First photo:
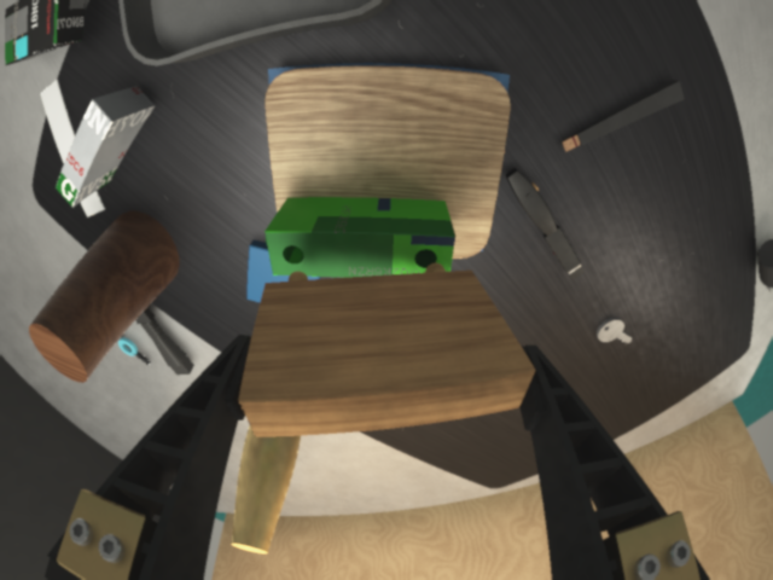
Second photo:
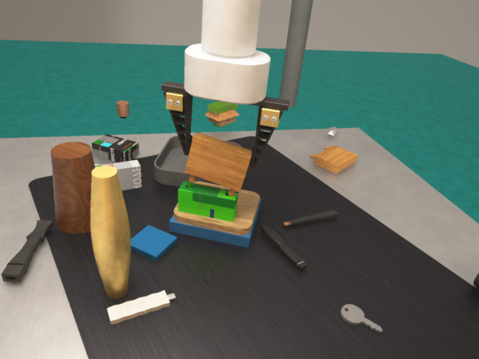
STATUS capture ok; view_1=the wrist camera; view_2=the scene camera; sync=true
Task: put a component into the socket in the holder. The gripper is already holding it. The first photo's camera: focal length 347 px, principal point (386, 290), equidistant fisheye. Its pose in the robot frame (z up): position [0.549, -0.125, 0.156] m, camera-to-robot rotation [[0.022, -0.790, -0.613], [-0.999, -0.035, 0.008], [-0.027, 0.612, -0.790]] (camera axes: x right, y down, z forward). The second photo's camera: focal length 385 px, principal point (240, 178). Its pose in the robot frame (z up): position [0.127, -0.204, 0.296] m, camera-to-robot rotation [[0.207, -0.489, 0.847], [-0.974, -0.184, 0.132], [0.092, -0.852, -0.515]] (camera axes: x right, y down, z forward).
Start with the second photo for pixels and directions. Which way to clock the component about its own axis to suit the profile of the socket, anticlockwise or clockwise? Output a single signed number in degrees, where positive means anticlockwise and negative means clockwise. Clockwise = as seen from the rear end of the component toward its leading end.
0
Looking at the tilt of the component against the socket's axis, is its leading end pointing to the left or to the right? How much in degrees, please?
11° left
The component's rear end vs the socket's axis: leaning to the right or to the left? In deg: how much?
11° right
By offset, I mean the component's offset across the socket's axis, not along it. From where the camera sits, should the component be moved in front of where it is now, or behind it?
behind
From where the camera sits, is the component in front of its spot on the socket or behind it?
in front
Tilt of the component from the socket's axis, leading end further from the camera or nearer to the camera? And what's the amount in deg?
2° nearer
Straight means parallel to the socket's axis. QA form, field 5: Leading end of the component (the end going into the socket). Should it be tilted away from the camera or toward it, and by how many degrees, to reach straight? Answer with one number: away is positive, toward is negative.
2°
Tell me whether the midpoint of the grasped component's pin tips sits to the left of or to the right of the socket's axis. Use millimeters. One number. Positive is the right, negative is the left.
3
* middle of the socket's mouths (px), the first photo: (358, 256)
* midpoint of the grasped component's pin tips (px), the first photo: (367, 274)
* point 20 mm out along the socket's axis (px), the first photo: (352, 291)
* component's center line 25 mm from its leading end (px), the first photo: (376, 320)
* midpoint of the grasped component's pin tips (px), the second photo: (211, 188)
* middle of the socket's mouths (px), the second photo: (208, 190)
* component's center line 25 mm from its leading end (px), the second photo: (216, 169)
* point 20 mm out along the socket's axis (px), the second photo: (209, 175)
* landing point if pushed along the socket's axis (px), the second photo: (210, 192)
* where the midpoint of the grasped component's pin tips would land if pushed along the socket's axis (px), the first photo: (368, 265)
